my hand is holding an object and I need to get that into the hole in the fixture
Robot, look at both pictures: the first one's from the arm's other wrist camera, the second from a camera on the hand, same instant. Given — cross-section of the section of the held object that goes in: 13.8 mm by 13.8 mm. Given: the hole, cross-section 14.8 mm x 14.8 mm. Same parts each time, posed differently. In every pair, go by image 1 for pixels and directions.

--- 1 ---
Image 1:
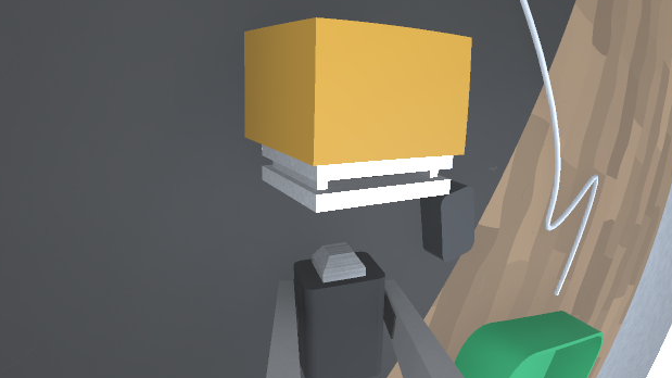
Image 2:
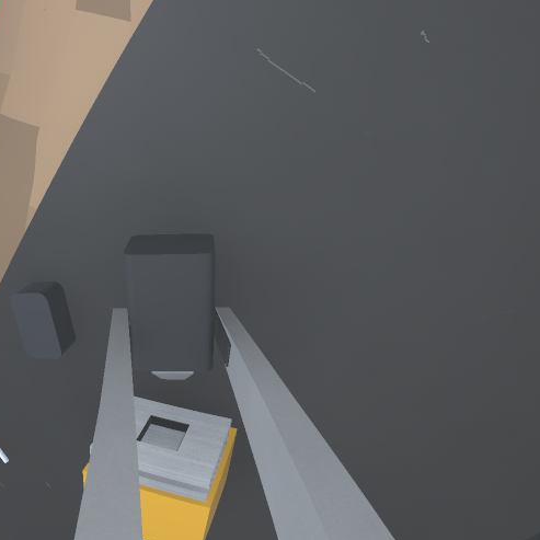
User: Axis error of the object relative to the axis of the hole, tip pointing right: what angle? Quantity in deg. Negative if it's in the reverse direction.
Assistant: -3.9
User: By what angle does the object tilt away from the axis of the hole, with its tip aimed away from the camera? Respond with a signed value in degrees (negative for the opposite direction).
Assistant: -2.9
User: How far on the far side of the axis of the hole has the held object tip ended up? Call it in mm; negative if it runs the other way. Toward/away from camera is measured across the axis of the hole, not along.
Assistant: 5.8
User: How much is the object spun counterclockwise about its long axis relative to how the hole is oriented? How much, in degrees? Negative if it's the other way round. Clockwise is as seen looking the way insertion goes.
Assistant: 13.8
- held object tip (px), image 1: (337, 248)
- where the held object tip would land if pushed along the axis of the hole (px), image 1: (341, 179)

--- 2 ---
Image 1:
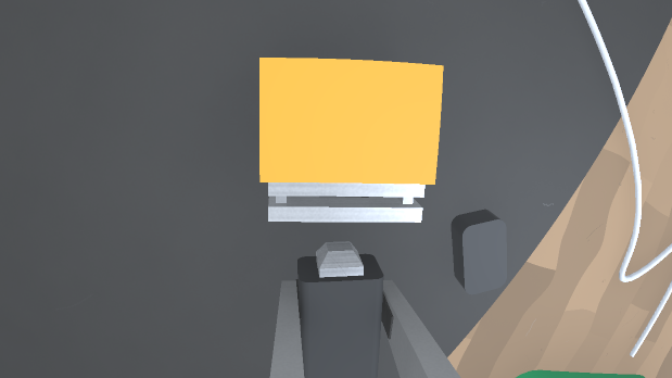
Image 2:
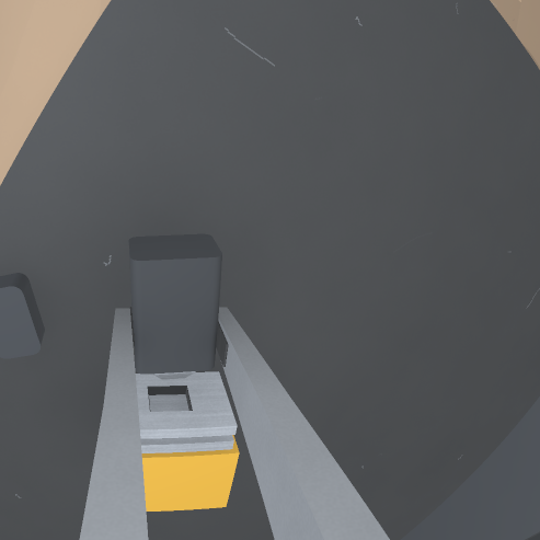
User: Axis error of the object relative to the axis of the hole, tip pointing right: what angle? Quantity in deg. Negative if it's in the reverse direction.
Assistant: -2.7
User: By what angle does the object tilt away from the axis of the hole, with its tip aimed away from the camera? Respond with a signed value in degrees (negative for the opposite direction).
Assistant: 0.5
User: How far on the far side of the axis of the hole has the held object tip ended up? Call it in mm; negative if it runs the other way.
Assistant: -2.2
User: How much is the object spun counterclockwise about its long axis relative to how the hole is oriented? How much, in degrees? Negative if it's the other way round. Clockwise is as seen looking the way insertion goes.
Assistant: 0.0
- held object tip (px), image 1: (339, 246)
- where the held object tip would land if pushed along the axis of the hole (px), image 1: (341, 205)

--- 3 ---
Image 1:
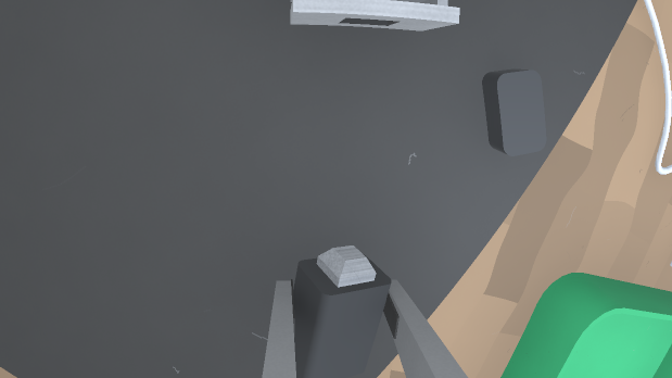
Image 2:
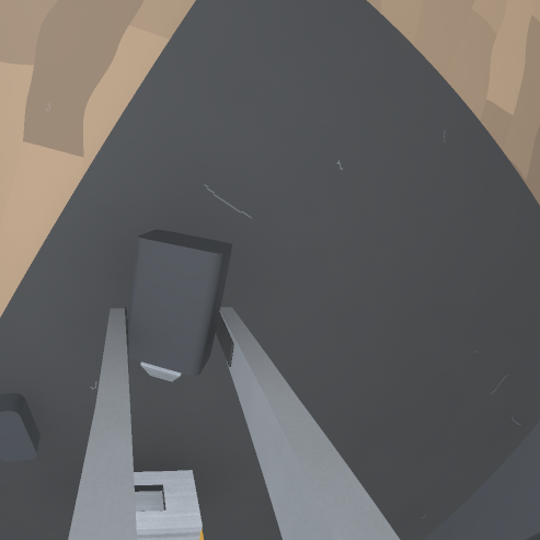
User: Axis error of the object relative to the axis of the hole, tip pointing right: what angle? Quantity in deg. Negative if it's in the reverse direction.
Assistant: 7.8
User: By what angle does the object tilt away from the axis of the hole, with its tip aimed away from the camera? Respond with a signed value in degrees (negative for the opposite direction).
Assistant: -5.5
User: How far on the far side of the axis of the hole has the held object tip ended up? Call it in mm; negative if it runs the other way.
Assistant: -2.8
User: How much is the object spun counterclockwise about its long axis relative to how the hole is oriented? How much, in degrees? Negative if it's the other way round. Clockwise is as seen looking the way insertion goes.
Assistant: -24.6
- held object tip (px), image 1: (349, 252)
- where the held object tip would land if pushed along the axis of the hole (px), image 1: (359, 20)

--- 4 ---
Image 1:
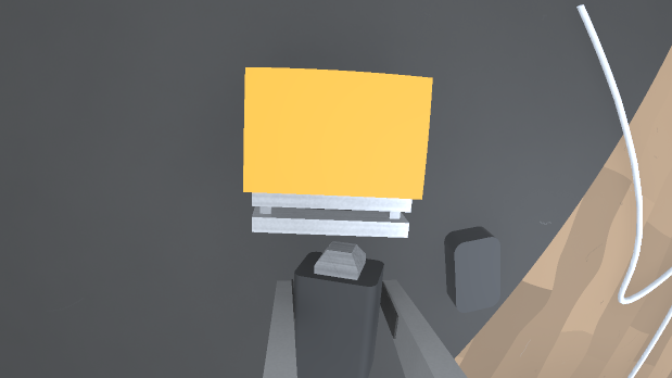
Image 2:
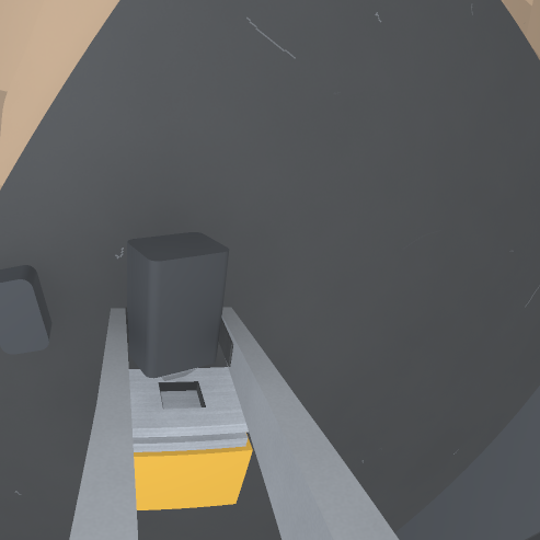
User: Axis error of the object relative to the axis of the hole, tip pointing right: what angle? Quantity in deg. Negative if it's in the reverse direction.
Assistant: -1.2
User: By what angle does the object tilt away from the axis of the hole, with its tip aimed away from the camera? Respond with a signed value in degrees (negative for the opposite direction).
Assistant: -1.9
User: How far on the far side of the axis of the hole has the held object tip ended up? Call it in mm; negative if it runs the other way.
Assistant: 0.8
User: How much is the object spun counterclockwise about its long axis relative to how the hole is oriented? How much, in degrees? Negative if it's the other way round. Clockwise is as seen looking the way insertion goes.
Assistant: 18.6
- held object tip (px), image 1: (341, 246)
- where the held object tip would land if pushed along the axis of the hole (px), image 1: (344, 216)

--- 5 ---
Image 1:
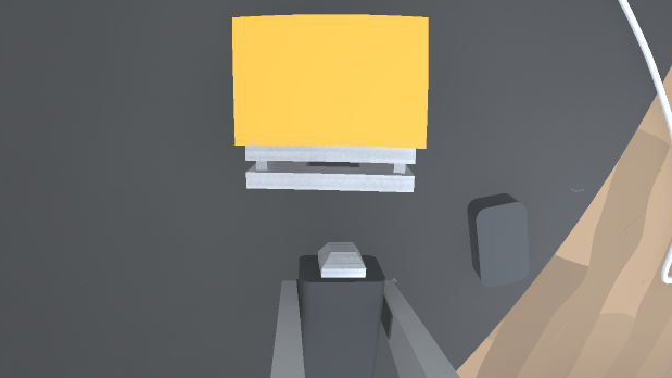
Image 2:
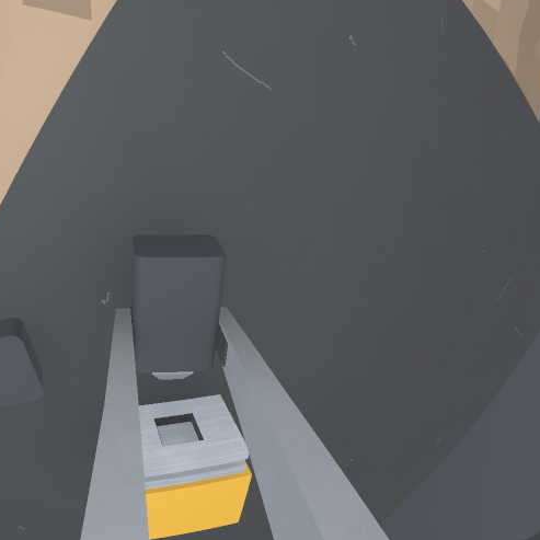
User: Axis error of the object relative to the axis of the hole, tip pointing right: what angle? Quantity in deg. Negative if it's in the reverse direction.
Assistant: 1.3
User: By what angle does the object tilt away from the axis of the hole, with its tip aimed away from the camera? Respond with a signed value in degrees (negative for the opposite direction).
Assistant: -1.9
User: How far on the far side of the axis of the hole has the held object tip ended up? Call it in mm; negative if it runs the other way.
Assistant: 4.9
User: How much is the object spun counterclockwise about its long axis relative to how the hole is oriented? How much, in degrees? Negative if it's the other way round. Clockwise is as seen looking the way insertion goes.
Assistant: -8.0
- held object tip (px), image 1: (342, 246)
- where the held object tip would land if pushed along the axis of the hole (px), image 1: (344, 173)
